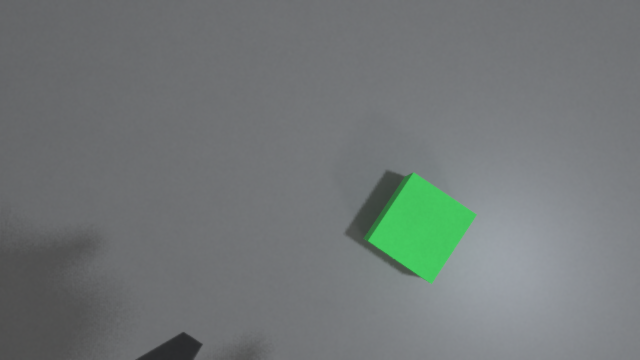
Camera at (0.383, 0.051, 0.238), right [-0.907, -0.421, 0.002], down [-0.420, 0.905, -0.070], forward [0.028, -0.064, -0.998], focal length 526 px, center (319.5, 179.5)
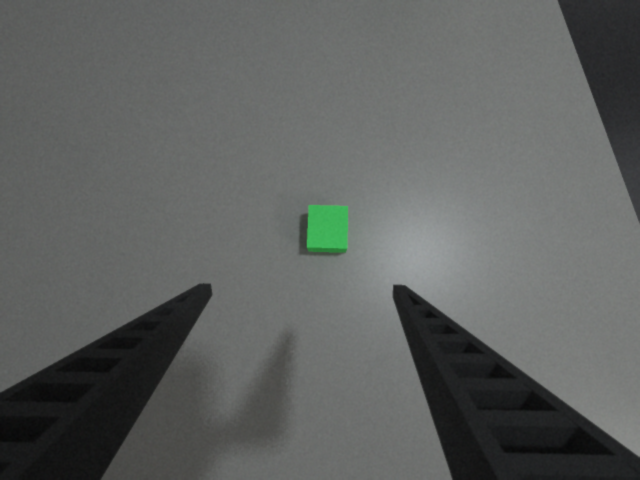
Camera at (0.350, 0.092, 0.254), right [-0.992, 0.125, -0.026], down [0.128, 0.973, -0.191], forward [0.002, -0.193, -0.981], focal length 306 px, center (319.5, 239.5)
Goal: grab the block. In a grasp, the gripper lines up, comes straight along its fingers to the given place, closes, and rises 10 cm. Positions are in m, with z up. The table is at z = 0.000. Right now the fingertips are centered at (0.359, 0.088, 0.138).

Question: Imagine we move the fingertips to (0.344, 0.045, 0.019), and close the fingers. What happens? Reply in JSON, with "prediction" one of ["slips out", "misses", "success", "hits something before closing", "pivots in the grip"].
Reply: {"prediction": "success"}

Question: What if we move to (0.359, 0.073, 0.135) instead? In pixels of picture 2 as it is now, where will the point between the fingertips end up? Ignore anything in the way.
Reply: (297, 252)

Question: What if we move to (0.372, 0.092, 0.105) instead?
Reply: (282, 305)
